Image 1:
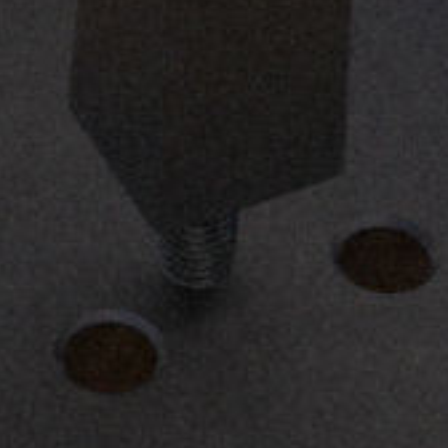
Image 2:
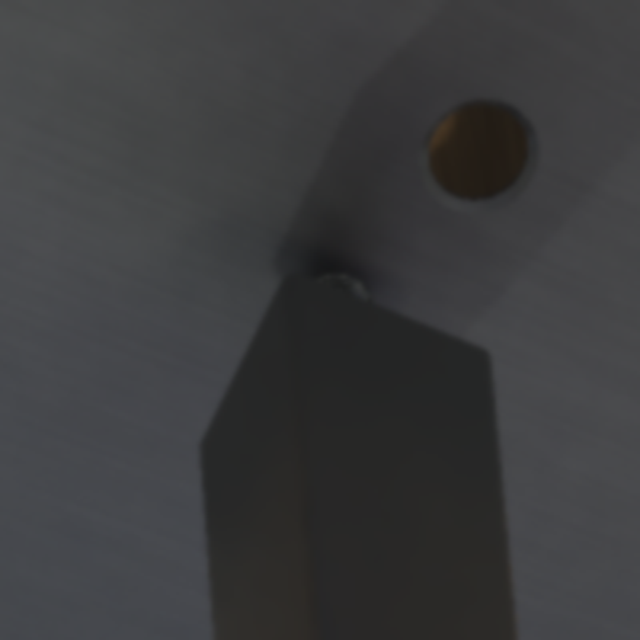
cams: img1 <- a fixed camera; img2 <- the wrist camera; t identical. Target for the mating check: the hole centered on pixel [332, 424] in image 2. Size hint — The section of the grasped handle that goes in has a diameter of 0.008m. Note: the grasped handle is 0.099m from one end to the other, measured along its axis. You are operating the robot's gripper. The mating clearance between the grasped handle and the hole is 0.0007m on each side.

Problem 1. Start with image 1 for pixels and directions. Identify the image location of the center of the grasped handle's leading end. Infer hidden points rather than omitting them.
[195, 262]
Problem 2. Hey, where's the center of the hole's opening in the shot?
[110, 351]
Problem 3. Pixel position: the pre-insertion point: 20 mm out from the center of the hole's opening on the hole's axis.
[115, 211]
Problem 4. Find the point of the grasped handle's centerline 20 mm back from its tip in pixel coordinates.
[205, 121]
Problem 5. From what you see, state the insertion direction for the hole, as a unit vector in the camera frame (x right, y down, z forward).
[-0.01, 0.72, 0.69]
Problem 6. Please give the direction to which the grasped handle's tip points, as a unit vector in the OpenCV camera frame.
[-0.01, 0.72, 0.69]
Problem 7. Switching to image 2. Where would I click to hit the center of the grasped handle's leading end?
[334, 308]
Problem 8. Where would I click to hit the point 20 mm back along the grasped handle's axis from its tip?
[343, 416]
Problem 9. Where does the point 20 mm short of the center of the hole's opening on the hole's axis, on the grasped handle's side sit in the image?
[341, 535]
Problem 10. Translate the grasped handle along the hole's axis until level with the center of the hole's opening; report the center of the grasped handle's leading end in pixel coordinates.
[334, 302]
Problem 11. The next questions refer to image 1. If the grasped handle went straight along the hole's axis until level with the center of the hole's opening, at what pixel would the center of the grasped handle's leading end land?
[195, 271]
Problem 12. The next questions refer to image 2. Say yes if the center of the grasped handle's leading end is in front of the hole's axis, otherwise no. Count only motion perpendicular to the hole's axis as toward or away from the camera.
Yes
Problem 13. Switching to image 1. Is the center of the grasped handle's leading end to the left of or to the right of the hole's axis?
Right
